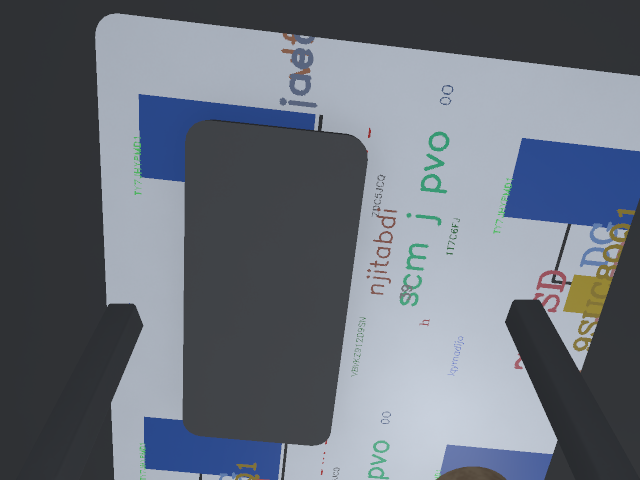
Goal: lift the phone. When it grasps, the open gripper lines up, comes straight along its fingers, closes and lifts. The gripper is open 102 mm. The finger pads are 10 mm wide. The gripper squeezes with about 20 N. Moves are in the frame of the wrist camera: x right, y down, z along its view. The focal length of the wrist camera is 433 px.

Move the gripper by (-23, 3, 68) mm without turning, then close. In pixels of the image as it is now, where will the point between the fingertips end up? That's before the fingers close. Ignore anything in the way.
(268, 292)

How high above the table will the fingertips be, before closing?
8 mm

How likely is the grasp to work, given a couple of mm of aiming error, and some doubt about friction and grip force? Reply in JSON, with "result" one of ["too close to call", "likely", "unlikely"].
{"result": "too close to call"}
